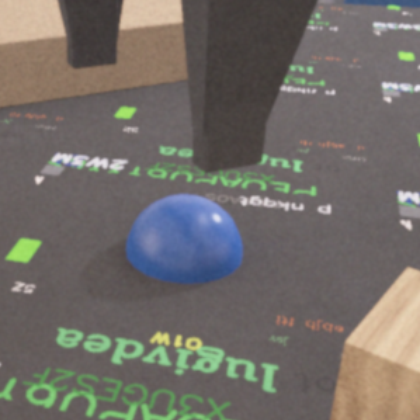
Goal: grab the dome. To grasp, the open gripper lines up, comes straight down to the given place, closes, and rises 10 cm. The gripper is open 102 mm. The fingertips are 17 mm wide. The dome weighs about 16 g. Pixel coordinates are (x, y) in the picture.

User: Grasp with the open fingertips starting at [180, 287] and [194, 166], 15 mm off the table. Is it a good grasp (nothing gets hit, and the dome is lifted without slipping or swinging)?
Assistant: No
